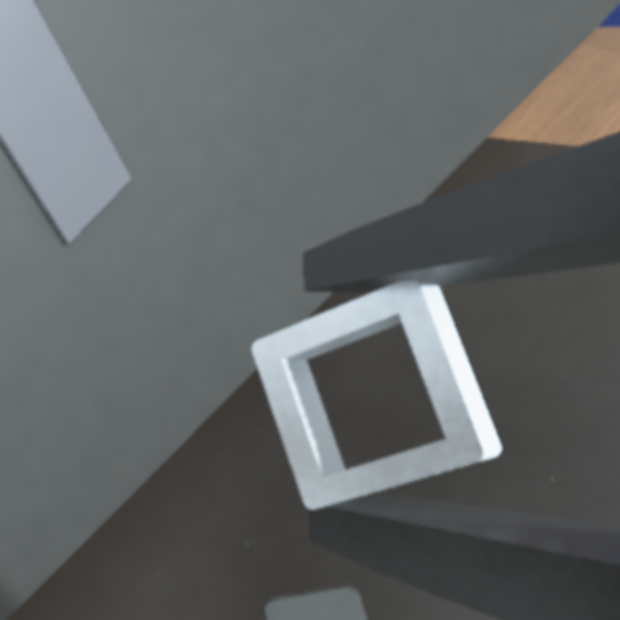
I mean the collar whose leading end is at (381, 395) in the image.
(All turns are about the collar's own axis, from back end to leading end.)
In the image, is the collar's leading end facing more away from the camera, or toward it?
Away

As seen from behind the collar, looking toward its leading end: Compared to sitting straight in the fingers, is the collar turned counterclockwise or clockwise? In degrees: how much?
Counterclockwise, 19 degrees

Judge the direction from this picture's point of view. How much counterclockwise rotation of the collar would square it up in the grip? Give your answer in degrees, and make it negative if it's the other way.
-19

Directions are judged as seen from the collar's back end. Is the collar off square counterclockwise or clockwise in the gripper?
Counterclockwise
